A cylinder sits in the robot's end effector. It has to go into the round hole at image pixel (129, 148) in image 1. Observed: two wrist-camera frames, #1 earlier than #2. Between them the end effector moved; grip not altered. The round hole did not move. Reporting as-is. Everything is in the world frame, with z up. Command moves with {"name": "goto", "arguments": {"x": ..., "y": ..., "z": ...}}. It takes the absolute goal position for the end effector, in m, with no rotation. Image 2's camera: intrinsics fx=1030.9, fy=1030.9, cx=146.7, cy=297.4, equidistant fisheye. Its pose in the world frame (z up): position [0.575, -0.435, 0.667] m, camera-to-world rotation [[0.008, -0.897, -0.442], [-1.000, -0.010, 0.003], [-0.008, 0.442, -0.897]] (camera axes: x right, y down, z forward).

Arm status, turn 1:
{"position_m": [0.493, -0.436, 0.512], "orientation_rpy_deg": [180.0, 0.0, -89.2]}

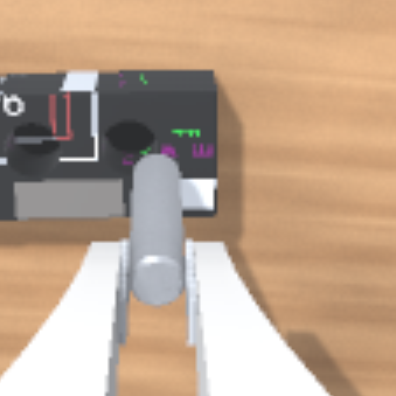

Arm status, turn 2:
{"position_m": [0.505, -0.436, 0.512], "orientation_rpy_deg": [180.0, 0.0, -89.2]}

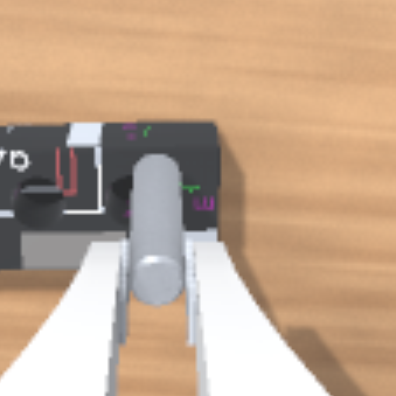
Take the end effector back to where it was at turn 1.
{"name": "goto", "arguments": {"x": 0.493, "y": -0.436, "z": 0.512}}

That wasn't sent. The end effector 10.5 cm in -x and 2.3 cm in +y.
{"name": "goto", "arguments": {"x": 0.400, "y": -0.413, "z": 0.512}}

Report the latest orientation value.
[180.0, 0.0, -89.2]
